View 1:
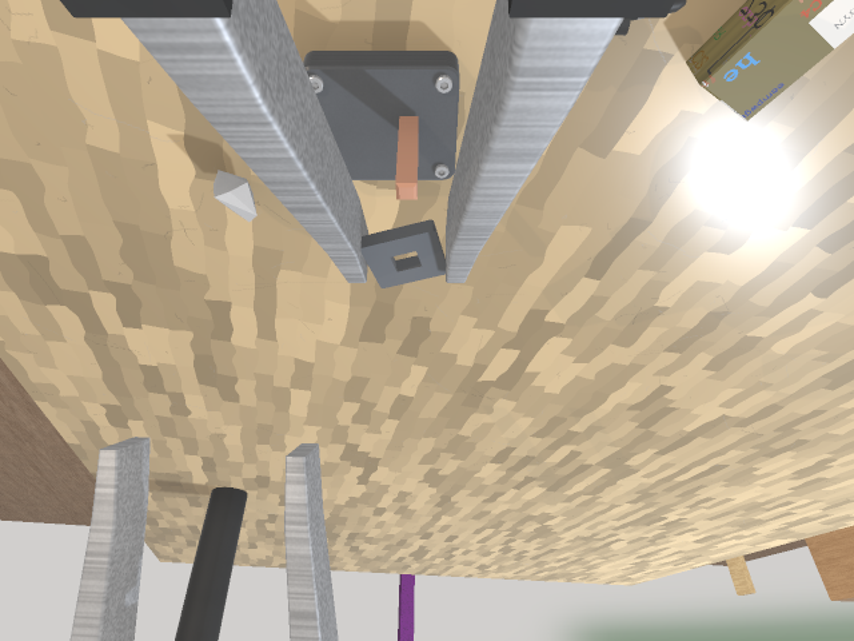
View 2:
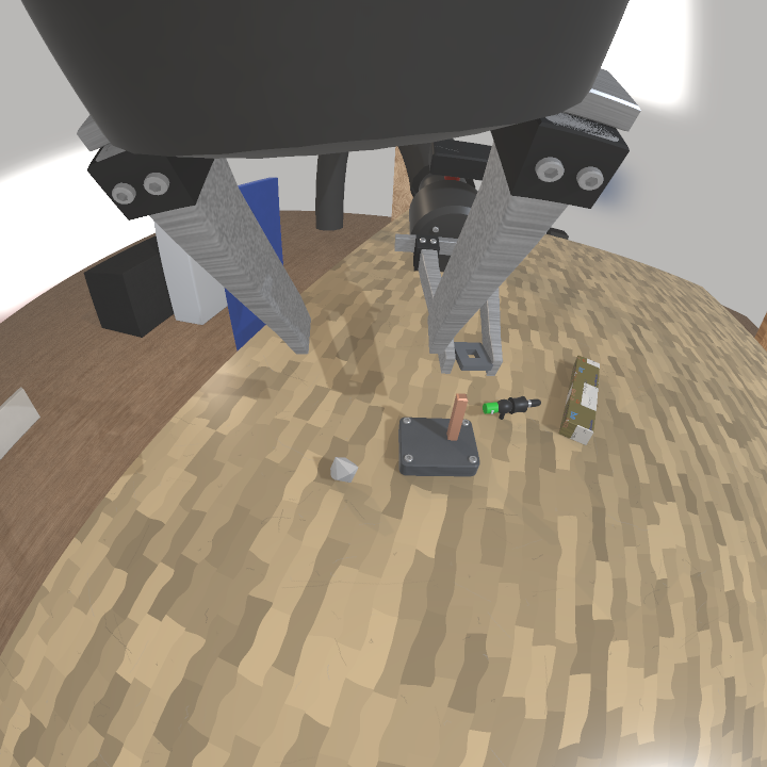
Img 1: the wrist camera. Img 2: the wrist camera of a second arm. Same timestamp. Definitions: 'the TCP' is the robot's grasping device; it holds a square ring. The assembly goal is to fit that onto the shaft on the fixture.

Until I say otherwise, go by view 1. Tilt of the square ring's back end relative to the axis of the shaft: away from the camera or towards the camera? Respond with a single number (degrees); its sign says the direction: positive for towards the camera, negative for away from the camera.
-7

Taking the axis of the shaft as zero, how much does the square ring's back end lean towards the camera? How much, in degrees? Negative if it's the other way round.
-7
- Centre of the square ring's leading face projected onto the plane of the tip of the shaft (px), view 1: (407, 187)
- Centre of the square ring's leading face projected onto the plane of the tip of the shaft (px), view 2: (462, 393)

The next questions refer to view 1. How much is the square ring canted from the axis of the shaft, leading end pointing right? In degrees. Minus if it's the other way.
-8

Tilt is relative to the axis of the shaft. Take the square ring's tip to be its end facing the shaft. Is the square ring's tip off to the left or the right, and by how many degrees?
The left, 8°
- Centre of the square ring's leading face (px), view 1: (404, 250)
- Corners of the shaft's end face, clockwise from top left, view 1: (398, 187), (413, 187), (414, 199), (399, 199)
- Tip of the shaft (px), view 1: (406, 193)

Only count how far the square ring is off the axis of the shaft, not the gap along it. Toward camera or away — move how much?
2 mm away from the camera.

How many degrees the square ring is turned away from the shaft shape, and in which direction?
12° counterclockwise
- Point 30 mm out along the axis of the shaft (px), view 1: (403, 261)
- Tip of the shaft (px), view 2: (462, 396)
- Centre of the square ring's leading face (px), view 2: (470, 358)

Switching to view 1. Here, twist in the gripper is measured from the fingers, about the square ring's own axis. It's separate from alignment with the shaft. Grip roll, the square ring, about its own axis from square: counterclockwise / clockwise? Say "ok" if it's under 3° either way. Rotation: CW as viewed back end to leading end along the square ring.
Counterclockwise
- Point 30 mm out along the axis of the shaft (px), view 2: (471, 358)

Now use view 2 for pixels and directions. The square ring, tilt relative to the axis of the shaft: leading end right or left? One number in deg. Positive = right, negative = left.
-9
